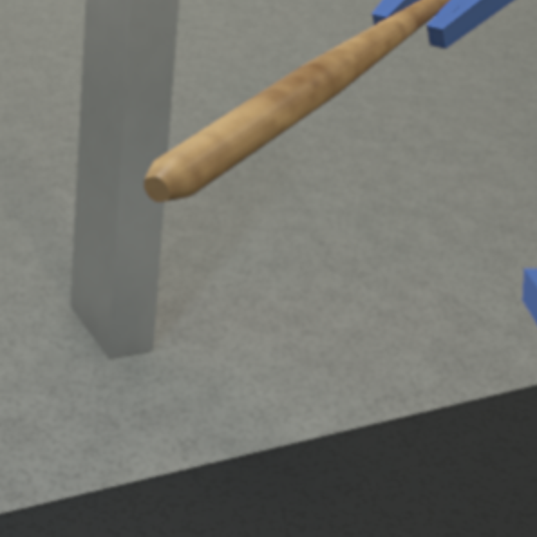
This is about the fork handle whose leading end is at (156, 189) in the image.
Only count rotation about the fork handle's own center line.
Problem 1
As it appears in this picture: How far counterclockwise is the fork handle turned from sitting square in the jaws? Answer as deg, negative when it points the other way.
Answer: 27
